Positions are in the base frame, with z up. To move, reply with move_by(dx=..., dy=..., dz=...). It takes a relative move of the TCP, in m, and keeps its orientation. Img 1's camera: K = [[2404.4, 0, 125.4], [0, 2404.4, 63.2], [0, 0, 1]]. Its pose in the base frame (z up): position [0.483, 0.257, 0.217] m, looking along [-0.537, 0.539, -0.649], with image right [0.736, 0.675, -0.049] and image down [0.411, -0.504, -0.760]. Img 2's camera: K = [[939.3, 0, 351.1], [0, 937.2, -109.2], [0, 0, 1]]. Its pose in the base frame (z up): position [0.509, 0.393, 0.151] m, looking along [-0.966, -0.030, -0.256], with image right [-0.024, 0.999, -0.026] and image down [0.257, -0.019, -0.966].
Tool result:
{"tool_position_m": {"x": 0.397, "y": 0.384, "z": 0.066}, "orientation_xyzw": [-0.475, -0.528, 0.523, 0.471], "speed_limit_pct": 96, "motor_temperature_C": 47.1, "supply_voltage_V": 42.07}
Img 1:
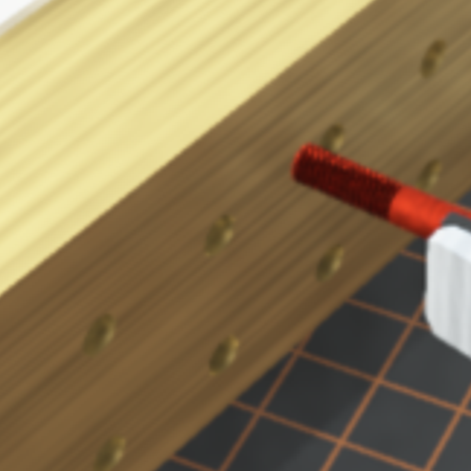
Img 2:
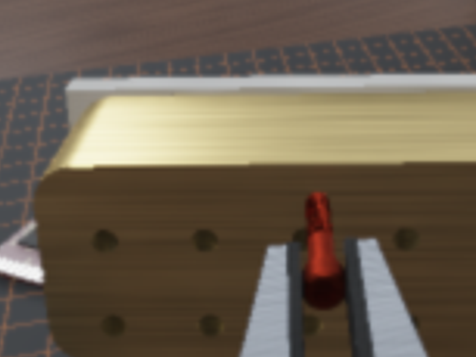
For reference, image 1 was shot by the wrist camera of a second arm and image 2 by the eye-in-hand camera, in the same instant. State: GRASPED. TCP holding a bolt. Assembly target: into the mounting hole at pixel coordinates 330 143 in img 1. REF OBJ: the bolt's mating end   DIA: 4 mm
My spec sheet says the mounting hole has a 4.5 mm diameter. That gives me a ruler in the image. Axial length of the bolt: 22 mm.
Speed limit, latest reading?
96%
